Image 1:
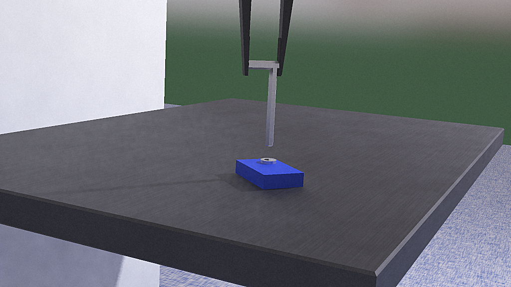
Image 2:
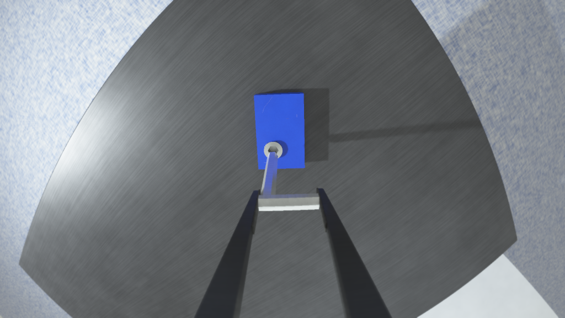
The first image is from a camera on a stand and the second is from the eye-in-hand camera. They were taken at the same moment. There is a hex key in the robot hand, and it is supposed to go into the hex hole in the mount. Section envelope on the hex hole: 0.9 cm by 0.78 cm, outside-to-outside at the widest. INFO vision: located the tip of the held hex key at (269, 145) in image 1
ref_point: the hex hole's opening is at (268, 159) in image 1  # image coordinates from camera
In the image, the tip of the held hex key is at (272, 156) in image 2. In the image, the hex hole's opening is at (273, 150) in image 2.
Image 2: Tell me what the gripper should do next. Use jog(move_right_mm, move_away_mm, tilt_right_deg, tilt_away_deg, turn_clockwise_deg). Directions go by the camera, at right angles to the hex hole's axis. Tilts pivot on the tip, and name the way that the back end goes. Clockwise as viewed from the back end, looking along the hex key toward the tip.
jog(-0.2, -0.1, 0, 0, 0)
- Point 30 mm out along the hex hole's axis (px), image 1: (270, 128)
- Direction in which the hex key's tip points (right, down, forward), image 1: [-0.05, 0.98, 0.18]
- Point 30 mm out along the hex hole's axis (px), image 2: (271, 163)
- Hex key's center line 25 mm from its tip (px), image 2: (271, 167)
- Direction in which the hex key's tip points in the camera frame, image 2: [0.01, -0.33, 0.94]
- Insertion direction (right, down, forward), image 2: [0.01, -0.33, 0.94]
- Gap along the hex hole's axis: 13.7 mm
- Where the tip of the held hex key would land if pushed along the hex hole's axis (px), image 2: (273, 150)
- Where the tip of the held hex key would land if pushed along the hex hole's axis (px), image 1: (268, 159)
